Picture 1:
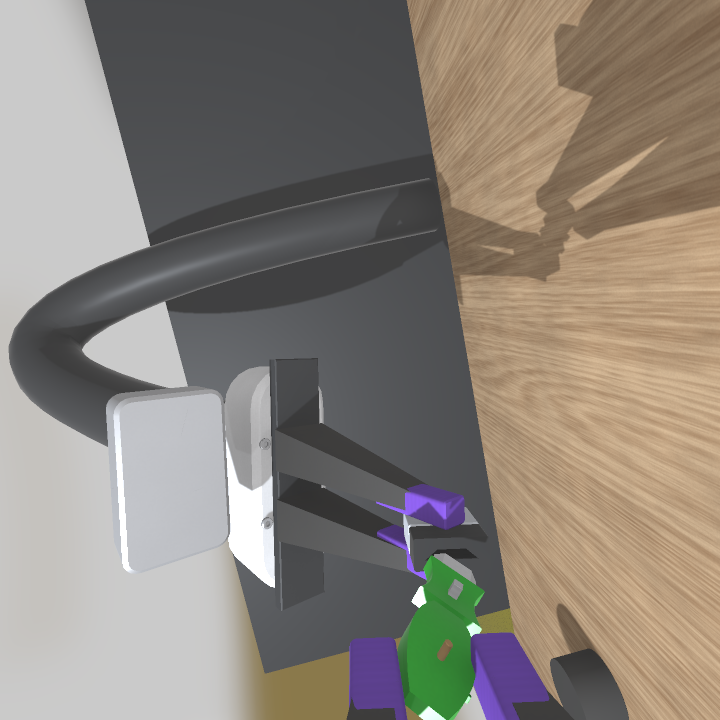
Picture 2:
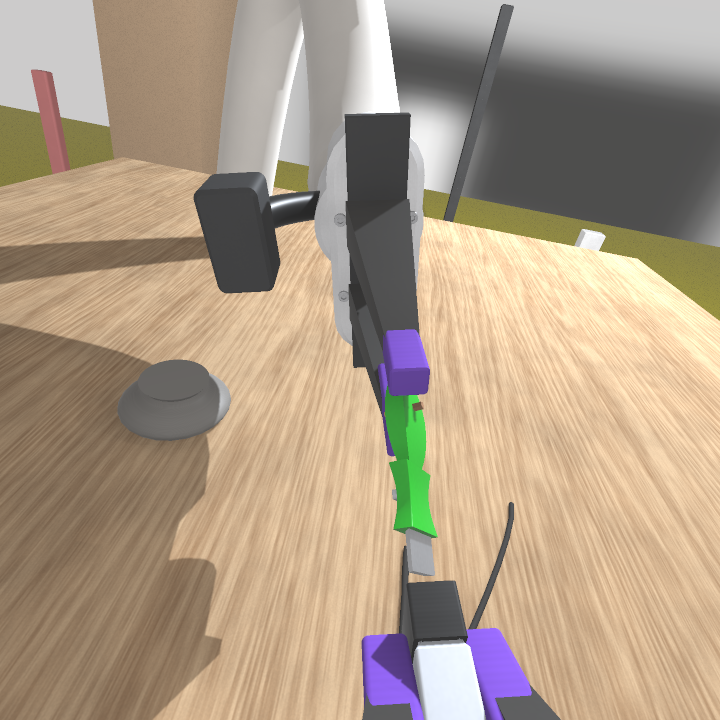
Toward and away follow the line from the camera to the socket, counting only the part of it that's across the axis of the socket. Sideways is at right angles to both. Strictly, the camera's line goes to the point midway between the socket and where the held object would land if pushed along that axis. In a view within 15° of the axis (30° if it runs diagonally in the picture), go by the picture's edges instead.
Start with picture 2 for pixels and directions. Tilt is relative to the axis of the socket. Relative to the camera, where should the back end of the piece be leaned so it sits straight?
Away from the camera
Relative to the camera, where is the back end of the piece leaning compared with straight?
Toward the camera
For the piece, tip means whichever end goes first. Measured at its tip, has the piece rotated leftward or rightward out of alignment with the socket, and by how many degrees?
Leftward, 4°
